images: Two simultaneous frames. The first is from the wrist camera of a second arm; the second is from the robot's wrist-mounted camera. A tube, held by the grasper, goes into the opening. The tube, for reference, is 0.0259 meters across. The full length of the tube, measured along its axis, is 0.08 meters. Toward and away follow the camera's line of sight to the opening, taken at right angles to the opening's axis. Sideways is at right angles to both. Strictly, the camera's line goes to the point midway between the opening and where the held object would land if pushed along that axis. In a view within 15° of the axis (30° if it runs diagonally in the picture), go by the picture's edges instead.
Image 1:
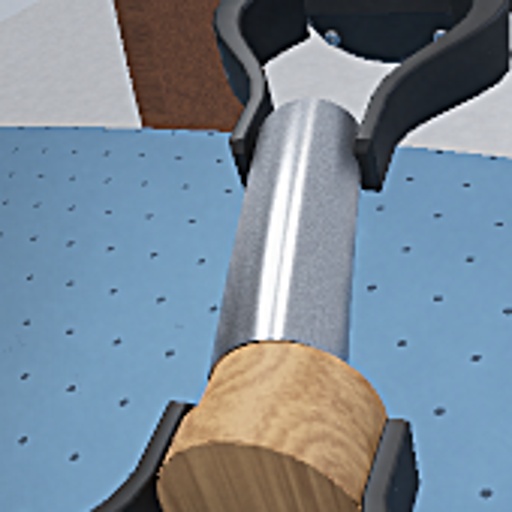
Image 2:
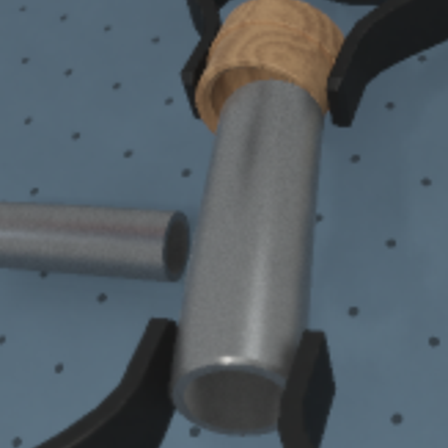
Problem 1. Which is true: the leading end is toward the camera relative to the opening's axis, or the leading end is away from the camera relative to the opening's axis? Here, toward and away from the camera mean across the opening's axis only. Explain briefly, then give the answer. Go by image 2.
Image 2: leading end at (271, 122), opening at (257, 111)
Image 1: leading end at (276, 389), opening at (298, 410)
Let g be the gap along the axis, d the offset away from image 2's camera, and s the offset to the right in image 2
s ≈ 4.4 mm
In image 2 it looks 1.1 mm out along the axis: 0.73 g + 0.68 d - 0.01 s = 1.1
In image 1 it looks 2.2 mm out along the axis: 0.76 g - 0.39 d - 0.52 s = 2.2
Solving: g = 4.4 mm, d = -3.0 mm
=> toward

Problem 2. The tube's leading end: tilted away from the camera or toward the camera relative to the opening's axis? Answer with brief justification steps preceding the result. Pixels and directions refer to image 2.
If it were straight, the tube would be seen about 47° from end-on
It's seen about 39° from end-on
Its back end leans 47 - 39 = 8° toward the camera, so its leading end points away from the camera
=> away

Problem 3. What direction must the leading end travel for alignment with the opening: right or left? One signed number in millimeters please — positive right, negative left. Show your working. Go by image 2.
Leading end at (271, 122), opening at (257, 111)
Gap along the axis ≈ 4.4 mm
Pushed straight in, it lands at (276, 110)
Its miss has a component of 17.3 px right
Scale that way ≈ 3.95 px/mm
Offset = 17.3 / 3.95 = 4.4 mm
=> -4.4

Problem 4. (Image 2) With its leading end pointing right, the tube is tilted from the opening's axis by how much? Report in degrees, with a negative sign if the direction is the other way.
-8
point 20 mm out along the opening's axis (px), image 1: (326, 335)
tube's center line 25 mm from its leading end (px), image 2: (260, 193)
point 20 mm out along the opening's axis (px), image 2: (233, 169)
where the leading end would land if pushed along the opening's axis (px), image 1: (270, 407)
